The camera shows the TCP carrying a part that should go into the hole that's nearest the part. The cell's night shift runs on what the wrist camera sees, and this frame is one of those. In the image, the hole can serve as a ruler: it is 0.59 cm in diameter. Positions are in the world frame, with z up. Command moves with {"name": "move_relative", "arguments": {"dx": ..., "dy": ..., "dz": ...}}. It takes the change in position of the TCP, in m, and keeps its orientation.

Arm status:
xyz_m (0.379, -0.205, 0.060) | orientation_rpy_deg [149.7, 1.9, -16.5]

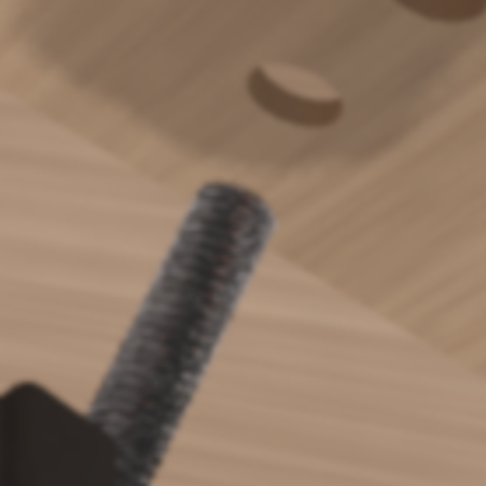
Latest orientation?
[149.7, 1.9, -16.5]
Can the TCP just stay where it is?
{"name": "move_relative", "arguments": {"dx": 0.000, "dy": 0.000, "dz": 0.000}}
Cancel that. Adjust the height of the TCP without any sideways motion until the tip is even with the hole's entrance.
{"name": "move_relative", "arguments": {"dx": 0.000, "dy": 0.000, "dz": -0.008}}
